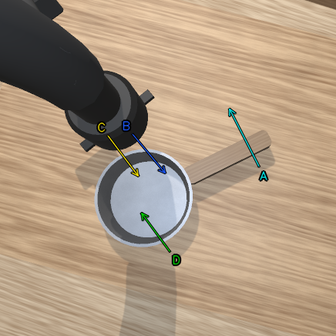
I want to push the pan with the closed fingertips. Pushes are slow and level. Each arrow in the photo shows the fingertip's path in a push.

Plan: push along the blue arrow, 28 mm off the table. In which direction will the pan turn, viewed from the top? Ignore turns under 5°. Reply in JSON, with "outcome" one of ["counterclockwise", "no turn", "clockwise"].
{"outcome": "clockwise"}
